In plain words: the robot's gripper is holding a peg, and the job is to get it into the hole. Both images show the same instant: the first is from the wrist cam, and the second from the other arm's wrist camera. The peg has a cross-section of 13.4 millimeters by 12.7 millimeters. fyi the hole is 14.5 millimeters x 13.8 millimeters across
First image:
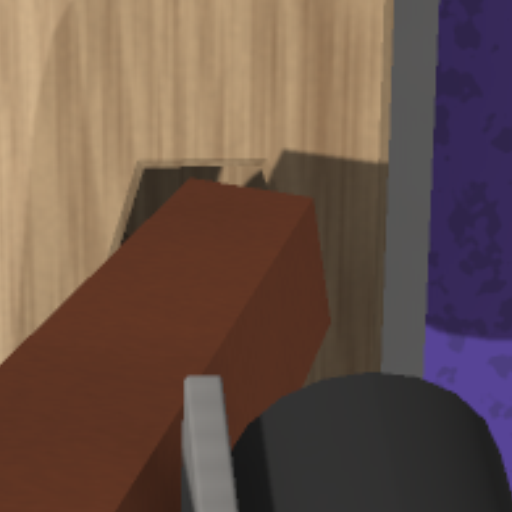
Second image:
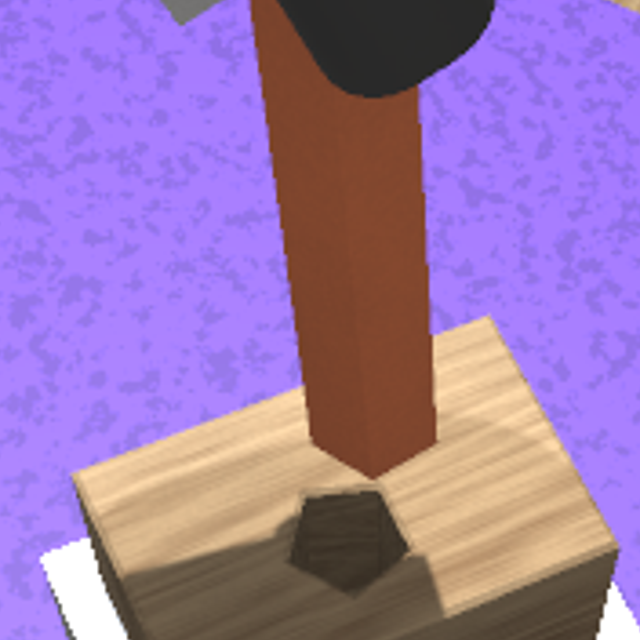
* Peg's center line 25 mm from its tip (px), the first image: (183, 352)
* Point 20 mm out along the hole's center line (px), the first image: (203, 297)
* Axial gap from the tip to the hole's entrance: 25.3 mm
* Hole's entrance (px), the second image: (347, 536)
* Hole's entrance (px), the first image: (201, 249)
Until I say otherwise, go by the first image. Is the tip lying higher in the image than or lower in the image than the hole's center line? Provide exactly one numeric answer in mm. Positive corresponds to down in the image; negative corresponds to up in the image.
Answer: -2.6
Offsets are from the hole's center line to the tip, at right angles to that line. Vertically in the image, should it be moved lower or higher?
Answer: Lower
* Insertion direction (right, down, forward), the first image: [0.06, -0.37, 0.93]
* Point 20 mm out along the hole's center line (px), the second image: (345, 445)
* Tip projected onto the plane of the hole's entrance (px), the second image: (374, 543)
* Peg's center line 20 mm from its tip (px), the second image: (362, 294)
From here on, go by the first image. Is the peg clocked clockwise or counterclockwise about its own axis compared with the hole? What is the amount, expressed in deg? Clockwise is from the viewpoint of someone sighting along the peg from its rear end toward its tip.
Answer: Clockwise, 8°
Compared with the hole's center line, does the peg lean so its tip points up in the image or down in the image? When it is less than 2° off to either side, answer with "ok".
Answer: ok
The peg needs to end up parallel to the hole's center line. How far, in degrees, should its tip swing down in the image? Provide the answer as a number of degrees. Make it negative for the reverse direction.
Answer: 0
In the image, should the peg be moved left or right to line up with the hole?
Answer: Left
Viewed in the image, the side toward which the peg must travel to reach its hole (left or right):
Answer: Left
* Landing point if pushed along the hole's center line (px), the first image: (231, 215)
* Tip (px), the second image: (375, 427)
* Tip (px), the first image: (237, 273)
